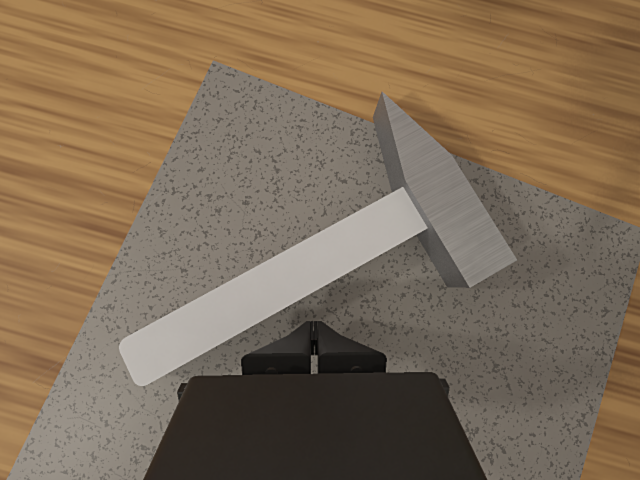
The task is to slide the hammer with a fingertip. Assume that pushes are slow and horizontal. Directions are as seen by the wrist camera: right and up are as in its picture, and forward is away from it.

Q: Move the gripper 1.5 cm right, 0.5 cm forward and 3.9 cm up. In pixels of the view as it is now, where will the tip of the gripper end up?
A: (340, 257)

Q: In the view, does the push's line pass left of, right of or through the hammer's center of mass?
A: Left of it

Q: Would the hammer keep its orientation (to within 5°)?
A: No.
